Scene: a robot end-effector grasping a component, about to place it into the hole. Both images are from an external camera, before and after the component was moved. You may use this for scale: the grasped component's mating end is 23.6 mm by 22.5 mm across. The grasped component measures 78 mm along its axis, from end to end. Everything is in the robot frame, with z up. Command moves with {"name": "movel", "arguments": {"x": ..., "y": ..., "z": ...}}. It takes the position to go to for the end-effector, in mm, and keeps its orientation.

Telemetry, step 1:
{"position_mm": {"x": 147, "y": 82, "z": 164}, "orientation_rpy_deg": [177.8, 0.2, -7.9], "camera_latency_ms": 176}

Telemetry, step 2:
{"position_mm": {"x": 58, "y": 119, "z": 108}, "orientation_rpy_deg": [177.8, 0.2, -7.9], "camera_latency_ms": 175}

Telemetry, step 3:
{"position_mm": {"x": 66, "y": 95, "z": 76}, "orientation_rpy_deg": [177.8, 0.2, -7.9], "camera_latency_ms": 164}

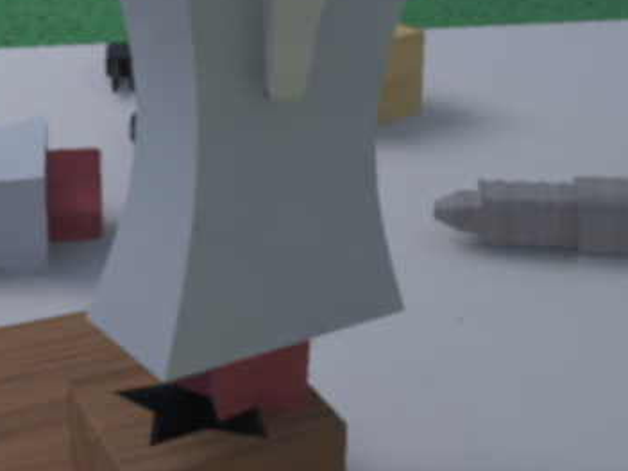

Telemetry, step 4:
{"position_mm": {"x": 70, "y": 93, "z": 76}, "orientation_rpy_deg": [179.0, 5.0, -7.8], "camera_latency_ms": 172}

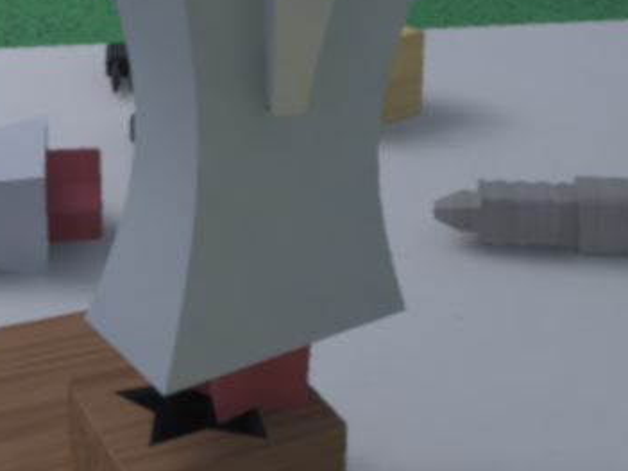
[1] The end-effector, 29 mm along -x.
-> {"name": "movel", "arguments": {"x": 41, "y": 93, "z": 76}}
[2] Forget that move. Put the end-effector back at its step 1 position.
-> {"name": "movel", "arguments": {"x": 147, "y": 82, "z": 164}}
